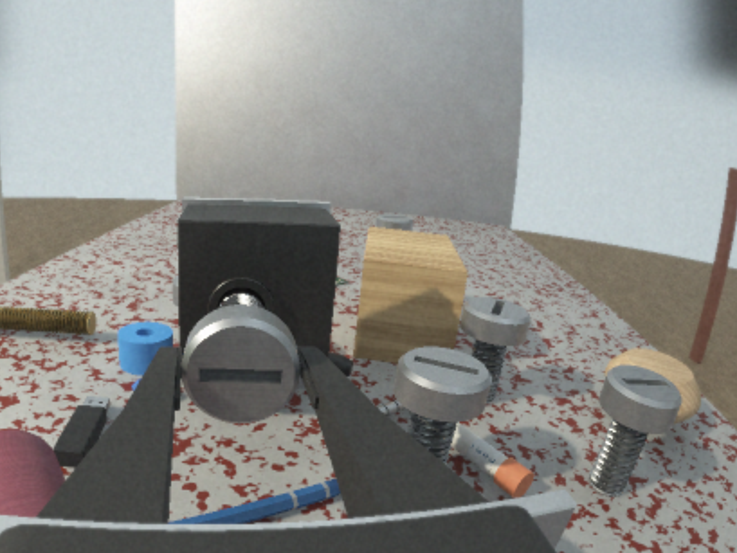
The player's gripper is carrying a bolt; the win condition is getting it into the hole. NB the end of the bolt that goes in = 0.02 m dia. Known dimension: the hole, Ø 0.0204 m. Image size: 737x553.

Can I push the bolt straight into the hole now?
Yes. It's lined up and straight, so push it straight in.
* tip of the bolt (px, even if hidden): [241, 315]
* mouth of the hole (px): [241, 310]
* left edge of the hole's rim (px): [217, 309]
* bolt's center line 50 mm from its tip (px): [240, 371]
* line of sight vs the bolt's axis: 21 deg
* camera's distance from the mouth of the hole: 21.8 cm
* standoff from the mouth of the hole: 6 mm
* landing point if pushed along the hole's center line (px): [241, 310]
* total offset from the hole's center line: 0 mm
